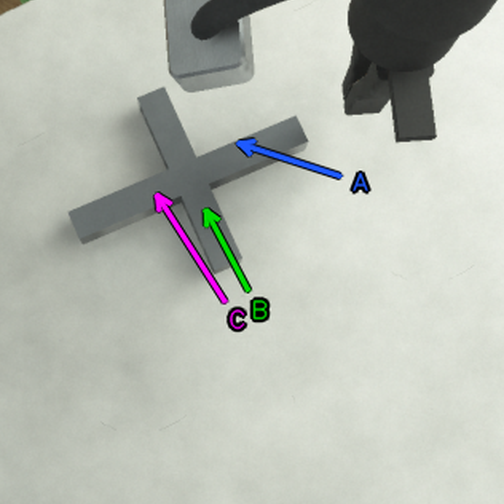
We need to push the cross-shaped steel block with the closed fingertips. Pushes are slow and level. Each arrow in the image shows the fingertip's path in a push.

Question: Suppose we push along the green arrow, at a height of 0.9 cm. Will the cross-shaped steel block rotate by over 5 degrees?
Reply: No.
